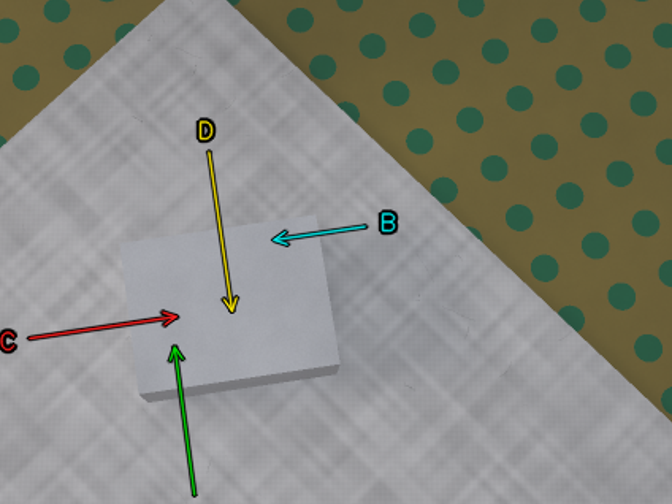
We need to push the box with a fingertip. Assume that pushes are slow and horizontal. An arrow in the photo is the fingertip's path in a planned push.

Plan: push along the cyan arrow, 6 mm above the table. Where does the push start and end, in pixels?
From (365, 226) to (274, 240)

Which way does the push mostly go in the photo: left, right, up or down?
left

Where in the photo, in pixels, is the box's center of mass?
(230, 310)

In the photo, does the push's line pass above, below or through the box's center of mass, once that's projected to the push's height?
Above it

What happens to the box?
It slides, and turns counterclockwise by about 15° (seen from above).
